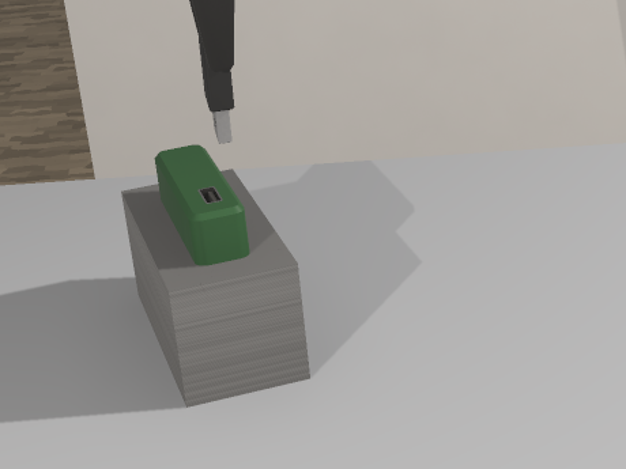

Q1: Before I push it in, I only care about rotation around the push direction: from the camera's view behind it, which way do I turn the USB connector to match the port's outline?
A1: Counterclockwise

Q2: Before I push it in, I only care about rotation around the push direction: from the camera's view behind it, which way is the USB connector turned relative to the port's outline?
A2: Clockwise

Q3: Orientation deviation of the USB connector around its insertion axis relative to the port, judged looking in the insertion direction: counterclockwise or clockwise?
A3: clockwise

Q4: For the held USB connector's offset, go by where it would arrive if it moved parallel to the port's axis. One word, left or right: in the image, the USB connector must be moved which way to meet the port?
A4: left

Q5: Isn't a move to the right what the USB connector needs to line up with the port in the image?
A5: No

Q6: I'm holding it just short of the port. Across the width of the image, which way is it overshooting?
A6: To the right.

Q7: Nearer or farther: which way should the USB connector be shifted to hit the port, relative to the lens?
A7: Farther

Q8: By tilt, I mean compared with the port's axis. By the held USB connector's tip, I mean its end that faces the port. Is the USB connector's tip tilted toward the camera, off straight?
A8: No.

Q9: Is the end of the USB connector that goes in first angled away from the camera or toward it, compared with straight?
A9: away

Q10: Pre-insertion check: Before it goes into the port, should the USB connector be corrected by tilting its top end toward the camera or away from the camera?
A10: Its top end should be tilted 4.8° away from the camera.
